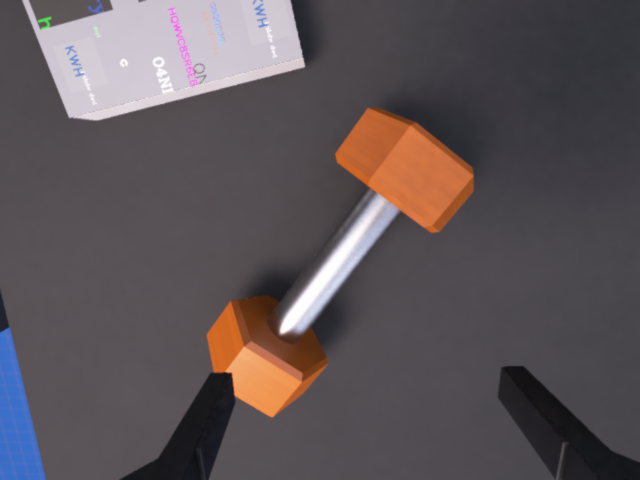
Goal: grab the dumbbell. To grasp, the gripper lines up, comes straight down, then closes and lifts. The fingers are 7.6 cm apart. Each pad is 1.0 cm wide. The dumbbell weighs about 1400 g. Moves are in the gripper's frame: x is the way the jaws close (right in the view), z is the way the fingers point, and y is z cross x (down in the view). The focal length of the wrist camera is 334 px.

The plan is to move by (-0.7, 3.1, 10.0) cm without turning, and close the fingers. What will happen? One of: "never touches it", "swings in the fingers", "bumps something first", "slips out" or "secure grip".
bumps something first

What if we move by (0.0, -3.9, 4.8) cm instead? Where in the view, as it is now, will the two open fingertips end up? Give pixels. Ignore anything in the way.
(255, 220) and (448, 214)

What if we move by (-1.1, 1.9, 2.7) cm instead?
(228, 381) and (427, 377)

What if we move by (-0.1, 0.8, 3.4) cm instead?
(257, 344) and (451, 340)

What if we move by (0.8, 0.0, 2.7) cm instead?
(275, 336) and (484, 331)

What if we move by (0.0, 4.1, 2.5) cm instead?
(260, 432) and (455, 428)
